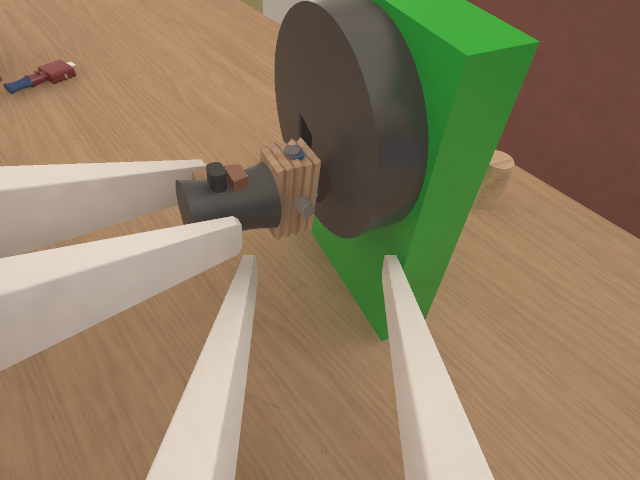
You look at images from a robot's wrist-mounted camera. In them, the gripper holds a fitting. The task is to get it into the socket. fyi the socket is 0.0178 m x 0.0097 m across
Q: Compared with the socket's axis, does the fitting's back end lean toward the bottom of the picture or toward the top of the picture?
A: Up
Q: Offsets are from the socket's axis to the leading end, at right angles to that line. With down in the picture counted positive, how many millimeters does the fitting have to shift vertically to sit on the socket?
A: -14.7 mm
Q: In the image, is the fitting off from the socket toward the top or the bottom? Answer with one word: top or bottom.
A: bottom
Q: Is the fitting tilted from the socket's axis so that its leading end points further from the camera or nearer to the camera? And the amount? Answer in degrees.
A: Further, 4°
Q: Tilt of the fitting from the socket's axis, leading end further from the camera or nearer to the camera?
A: Further
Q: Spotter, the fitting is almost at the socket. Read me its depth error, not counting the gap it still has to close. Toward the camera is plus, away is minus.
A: +10.0 mm
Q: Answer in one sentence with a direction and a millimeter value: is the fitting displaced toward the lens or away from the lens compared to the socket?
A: It is displaced 10.0 mm toward the lens.
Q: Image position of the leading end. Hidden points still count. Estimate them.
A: [323, 181]
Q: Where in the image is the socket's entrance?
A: [304, 142]
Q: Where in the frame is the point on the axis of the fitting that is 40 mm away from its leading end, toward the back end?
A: [208, 210]
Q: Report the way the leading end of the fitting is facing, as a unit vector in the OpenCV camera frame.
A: [0.88, -0.27, 0.40]
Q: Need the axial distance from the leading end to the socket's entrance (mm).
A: 0.7 mm
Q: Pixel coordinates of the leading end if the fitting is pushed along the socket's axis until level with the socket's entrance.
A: [325, 181]
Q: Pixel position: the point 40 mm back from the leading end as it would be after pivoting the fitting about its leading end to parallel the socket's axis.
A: [208, 213]
